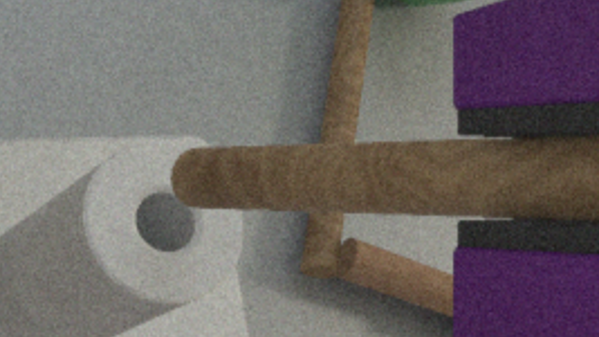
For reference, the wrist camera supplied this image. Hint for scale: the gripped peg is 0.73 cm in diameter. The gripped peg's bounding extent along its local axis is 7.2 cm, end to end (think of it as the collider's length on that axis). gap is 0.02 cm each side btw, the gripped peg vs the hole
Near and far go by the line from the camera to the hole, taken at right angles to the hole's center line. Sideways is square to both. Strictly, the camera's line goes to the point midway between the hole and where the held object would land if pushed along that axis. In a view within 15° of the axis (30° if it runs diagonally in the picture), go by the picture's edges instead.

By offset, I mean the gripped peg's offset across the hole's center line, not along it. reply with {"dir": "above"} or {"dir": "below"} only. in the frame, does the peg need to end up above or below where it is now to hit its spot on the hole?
{"dir": "below"}
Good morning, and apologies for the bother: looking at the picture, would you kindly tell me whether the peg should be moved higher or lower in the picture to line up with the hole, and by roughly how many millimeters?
Lower, by 2.6 mm
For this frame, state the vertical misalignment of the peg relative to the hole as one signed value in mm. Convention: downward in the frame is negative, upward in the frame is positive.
+2.6 mm
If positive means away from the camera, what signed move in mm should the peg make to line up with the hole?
-1.4 mm
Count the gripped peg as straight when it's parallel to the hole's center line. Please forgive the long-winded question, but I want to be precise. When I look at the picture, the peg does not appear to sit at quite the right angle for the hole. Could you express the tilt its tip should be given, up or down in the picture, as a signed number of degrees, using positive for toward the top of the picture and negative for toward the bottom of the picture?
-17°
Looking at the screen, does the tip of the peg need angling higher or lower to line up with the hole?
Lower
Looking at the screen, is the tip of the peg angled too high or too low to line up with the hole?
Too high
